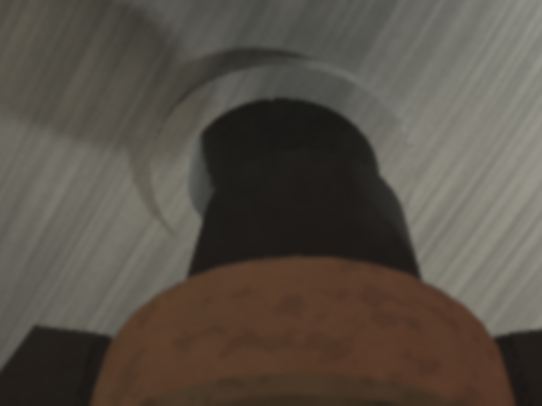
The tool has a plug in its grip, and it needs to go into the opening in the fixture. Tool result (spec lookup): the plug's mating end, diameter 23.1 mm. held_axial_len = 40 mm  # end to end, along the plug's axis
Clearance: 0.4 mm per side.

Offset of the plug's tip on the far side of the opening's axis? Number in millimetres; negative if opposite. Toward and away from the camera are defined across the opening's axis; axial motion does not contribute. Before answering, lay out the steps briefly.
Tip at (304, 233), opening at (282, 181)
Gap along the axis ≈ 16.4 mm
Pushed straight in, it lands at (304, 159)
Its miss has a component of 22.1 px closer to the camera
Scale that way ≈ 6.75 px/mm
Offset = 22.1 / 6.75 = 3.3 mm
So: -3.3
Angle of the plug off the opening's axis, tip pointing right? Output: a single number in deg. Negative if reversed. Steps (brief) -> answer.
Tip at (304, 233)
20 mm back along its center line: (303, 355)
If it were straight, that would be at (304, 355)
The difference has a component of 0.9 px left
At about 11.74 px/mm, that's 0.9 / 11.74 = 0.1 mm
Its back end leans asin(0.1 / 20) = 0° that way
So: 0
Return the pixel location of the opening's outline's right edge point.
(379, 181)
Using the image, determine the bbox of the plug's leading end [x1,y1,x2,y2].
[202, 149, 405, 307]
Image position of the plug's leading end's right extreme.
(405, 232)
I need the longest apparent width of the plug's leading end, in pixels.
203 px
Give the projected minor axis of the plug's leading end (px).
157 px
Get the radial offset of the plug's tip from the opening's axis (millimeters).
4.2 mm
